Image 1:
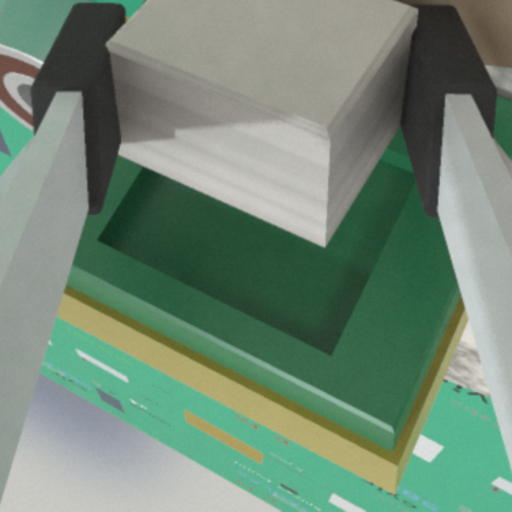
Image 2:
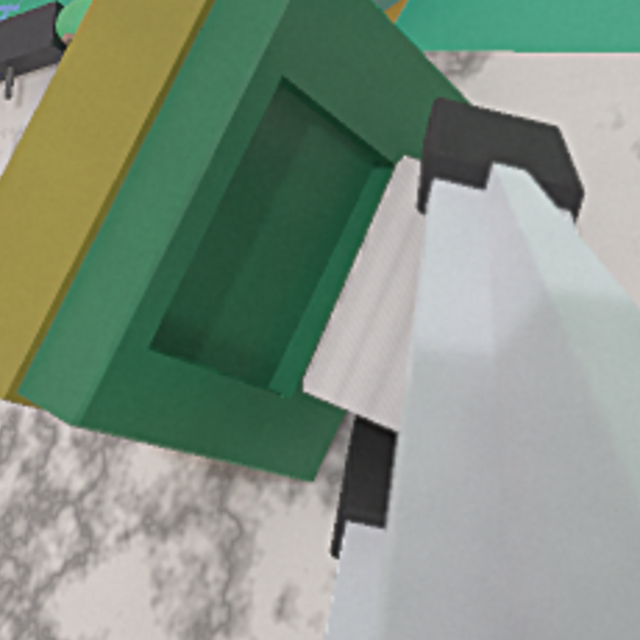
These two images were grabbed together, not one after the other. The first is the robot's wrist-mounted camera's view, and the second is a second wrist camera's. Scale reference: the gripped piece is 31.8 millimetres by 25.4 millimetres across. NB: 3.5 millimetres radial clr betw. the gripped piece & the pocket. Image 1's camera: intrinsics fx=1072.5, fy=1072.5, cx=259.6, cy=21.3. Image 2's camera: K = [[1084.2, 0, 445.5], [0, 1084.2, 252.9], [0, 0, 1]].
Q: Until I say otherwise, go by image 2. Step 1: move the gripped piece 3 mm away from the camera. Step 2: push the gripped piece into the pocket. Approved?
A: No. That move goes the wrong way. Swing the gripped piece's back end 13° toward the camera, pivoting on its leading end. Move the gripped piece 3 mm toward the camera. Then slide it straight in.
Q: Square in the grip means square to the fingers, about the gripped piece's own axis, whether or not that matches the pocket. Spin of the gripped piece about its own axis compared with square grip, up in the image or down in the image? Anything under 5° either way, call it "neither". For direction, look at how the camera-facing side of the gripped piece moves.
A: up
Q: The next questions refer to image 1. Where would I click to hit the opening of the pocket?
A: (261, 201)
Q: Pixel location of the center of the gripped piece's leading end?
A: (264, 139)
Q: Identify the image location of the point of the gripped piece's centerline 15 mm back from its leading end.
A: (263, 64)
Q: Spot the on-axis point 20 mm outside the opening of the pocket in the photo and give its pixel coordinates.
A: (249, 139)
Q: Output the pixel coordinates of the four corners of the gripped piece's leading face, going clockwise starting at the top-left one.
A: (216, 52), (396, 122), (321, 243), (129, 157)
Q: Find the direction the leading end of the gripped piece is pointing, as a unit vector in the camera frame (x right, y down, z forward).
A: [0.01, 0.73, 0.68]
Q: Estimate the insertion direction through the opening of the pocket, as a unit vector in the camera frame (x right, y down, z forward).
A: [0.08, 0.56, 0.82]
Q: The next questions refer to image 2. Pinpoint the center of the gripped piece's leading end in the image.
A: (378, 290)
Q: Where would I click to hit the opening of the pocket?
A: (286, 249)
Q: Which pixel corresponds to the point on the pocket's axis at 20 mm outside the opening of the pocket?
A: (398, 296)
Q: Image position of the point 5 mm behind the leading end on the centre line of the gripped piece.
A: (410, 303)
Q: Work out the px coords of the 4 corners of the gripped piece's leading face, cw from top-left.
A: (397, 163), (440, 214), (360, 403), (302, 381)
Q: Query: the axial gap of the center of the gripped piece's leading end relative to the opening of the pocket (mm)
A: 15
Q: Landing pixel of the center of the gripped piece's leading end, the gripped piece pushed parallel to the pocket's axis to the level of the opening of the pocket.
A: (298, 257)
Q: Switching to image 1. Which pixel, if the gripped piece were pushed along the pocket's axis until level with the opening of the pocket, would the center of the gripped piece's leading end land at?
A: (272, 185)
